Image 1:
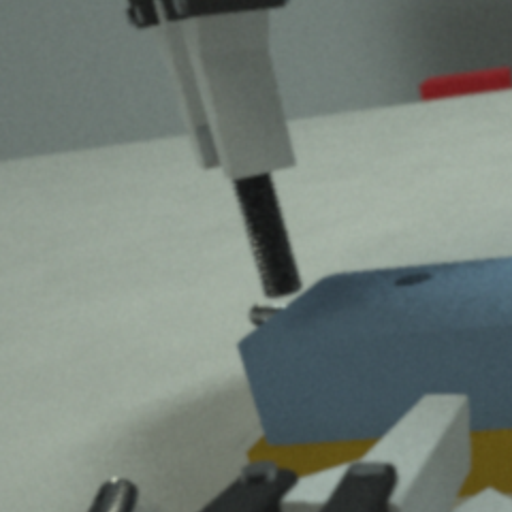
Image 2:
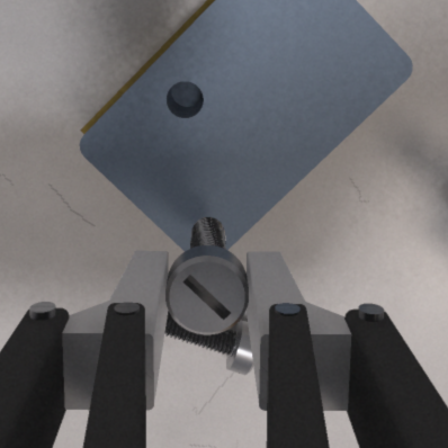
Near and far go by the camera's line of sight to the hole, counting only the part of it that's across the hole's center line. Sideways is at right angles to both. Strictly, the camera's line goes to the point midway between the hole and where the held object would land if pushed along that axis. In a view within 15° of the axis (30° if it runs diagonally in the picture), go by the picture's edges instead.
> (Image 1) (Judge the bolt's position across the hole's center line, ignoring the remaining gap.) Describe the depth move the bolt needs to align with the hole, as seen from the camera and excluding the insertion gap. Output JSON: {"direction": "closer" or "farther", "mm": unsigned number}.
{"direction": "farther", "mm": 17.8}

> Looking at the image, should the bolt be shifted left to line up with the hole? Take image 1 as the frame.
No
